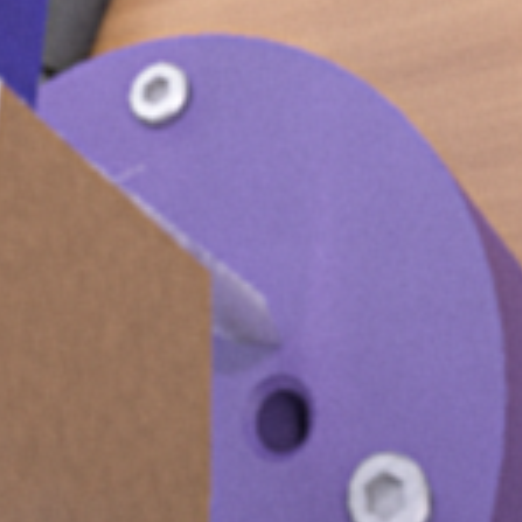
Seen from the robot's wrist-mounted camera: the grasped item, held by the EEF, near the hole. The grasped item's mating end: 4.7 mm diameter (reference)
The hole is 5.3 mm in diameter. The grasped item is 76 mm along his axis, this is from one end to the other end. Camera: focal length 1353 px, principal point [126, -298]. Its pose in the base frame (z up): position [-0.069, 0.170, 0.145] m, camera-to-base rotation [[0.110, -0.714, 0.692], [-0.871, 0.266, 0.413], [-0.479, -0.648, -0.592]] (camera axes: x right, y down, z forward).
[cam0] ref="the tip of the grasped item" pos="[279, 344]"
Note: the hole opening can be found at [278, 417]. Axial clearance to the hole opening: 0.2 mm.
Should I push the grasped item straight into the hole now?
No. Swing the grasped item's tail end 3° toward the top of the picture, pivoting on its tip. Move the grasped item 5 mm toward the bottom of the picture and 4 mm toward the viewer. Then push it straight in.
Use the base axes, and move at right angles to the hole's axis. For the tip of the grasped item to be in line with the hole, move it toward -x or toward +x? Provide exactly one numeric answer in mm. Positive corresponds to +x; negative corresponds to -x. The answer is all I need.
-6
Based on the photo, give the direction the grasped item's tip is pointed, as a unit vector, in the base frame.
[0.02, -0.04, -1.00]
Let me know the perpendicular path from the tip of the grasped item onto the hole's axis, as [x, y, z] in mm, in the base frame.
[-6.0, 0.0, 0.0]
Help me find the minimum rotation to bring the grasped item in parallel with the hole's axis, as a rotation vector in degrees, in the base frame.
[3, 1, 0]
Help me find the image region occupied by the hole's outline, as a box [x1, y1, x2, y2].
[250, 384, 306, 450]
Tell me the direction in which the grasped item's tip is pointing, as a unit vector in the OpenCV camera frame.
[0.52, 0.62, 0.59]
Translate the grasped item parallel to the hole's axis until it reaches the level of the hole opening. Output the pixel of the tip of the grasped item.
[280, 344]
